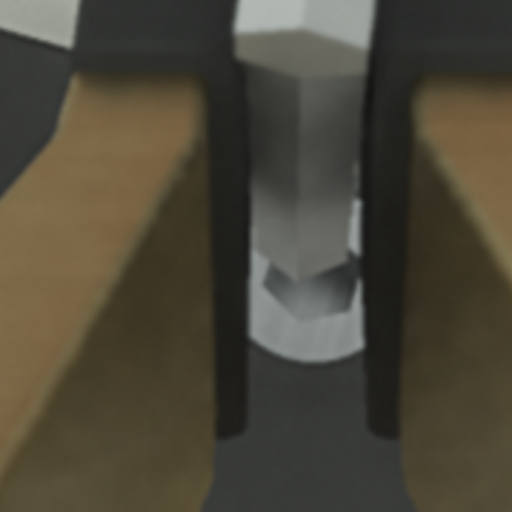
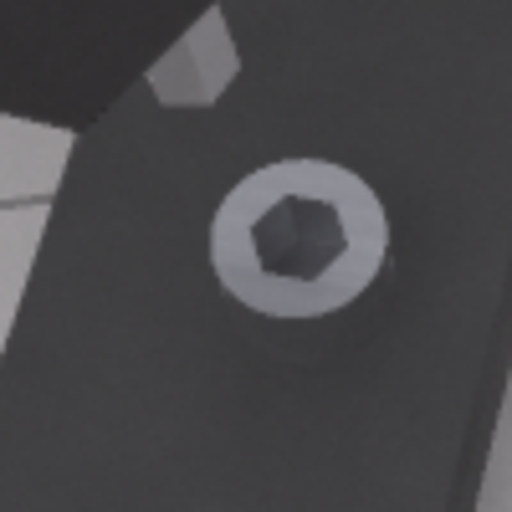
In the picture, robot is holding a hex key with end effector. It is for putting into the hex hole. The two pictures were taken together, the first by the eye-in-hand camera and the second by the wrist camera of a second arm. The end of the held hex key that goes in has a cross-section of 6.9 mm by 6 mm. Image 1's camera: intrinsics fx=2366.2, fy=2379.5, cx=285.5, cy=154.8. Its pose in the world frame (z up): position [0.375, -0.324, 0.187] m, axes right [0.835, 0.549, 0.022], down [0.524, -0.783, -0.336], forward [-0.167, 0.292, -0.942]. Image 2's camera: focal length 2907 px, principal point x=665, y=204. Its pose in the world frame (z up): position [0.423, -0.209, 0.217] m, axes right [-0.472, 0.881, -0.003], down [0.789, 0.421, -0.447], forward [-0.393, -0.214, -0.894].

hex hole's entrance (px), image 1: x=313, y=274
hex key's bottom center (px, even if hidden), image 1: x=303, y=231
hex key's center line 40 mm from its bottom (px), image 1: x=309, y=13
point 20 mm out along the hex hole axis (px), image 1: x=323, y=185
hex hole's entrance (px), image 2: x=298, y=237
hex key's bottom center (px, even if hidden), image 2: x=192, y=69
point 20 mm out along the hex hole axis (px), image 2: x=265, y=111
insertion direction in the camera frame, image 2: [0.00, 0.45, 0.89]
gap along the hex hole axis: 24.1 mm
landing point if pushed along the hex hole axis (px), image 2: x=239, y=225
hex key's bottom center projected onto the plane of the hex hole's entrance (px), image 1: x=293, y=332
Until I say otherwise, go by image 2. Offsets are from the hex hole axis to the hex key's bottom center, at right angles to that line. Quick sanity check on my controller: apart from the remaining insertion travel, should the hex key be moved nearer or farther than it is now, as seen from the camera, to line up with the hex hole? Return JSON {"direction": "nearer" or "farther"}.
{"direction": "nearer"}
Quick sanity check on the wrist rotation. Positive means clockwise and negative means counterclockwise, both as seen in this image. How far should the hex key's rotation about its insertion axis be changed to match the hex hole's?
10°
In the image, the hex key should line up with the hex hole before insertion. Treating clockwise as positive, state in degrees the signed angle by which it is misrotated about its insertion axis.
-10°
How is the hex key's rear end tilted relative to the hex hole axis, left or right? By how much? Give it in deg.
left, 3°
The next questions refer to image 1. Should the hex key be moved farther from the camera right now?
Yes
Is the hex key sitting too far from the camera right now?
No
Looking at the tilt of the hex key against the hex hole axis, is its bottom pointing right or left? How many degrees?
right, 1°
